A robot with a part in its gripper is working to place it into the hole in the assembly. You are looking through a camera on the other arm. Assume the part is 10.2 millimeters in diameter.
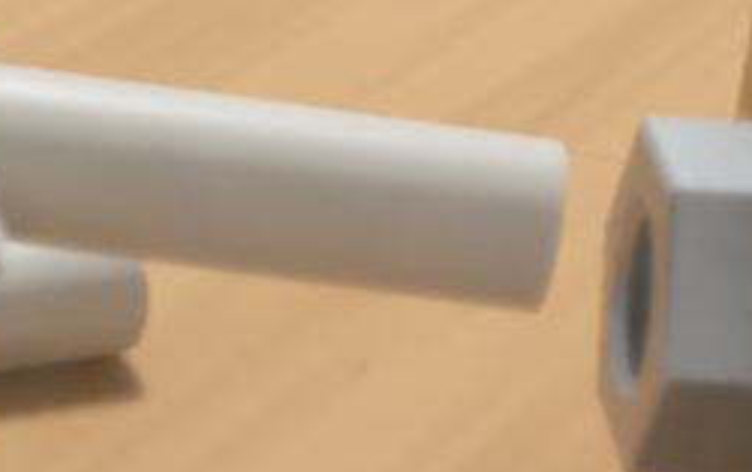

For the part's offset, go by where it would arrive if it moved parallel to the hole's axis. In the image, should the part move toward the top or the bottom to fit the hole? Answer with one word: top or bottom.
bottom
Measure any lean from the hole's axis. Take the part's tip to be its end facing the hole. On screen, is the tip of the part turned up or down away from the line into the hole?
down
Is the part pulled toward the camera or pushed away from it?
pulled
